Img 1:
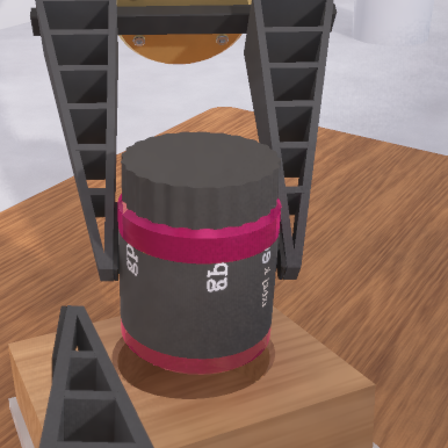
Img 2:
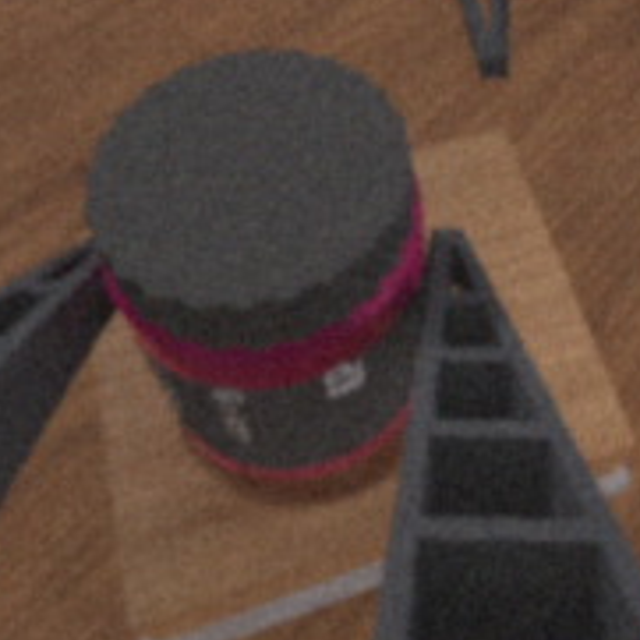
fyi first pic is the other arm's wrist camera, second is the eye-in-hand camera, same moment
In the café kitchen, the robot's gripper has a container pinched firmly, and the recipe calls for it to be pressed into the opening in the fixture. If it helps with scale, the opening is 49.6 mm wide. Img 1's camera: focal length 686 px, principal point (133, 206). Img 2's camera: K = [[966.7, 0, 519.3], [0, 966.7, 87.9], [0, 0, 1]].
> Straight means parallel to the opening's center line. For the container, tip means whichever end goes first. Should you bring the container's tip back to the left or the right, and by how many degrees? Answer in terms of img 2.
The left, 2°
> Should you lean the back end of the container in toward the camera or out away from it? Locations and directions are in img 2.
toward
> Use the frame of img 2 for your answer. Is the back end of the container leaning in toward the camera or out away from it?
away
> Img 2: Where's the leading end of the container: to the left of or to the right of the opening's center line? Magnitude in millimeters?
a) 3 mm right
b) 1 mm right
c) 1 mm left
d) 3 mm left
c
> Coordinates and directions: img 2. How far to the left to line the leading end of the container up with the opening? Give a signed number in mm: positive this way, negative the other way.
-1
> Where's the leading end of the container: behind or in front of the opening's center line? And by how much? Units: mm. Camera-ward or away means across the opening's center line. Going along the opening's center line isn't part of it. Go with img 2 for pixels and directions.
0 mm
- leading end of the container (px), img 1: (194, 331)
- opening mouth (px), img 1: (192, 350)
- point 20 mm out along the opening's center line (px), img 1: (189, 295)
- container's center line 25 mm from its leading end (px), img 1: (196, 263)
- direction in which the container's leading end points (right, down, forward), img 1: [0.01, 0.91, 0.42]
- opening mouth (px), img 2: (313, 364)
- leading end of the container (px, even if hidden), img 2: (304, 355)
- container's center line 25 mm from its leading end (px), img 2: (285, 288)
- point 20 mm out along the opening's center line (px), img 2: (305, 325)
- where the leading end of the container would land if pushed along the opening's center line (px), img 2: (306, 367)
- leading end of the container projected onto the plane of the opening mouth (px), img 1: (195, 349)
